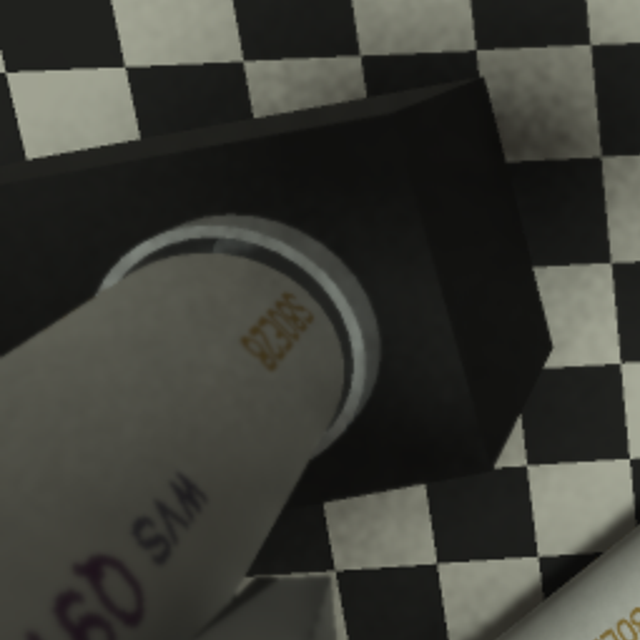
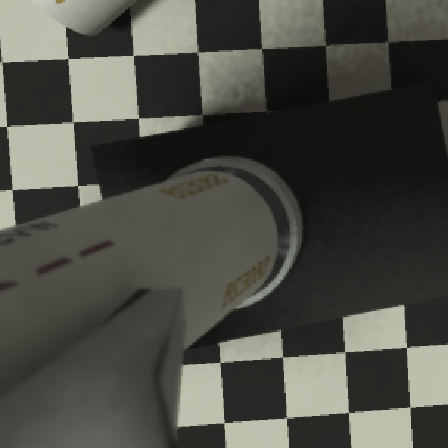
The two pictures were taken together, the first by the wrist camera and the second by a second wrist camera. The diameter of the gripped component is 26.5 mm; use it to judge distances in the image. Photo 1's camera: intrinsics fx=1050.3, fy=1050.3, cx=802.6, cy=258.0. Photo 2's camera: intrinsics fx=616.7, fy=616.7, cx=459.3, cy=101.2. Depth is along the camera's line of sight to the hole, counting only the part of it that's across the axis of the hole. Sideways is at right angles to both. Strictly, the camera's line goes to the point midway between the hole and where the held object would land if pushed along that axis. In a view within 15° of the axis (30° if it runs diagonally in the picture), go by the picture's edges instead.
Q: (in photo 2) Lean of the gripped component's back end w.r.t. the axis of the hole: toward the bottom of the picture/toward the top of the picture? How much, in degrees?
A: 0.5 degrees down

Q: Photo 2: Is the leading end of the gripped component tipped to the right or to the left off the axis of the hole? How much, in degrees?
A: 8.4 degrees right
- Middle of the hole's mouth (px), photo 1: (228, 355)
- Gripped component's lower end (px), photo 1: (215, 369)
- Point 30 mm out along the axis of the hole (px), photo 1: (65, 476)
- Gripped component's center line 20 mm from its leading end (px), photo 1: (145, 444)
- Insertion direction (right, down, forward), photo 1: [-0.06, -0.26, 0.96]
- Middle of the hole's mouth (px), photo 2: (220, 235)
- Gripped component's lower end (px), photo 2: (211, 239)
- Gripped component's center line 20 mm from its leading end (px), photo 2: (150, 271)
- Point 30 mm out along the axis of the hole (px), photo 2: (153, 284)
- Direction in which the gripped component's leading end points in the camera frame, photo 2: [0.09, -0.04, 1.00]
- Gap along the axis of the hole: 4 mm
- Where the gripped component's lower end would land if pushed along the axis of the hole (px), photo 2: (218, 234)
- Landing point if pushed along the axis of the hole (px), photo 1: (231, 357)
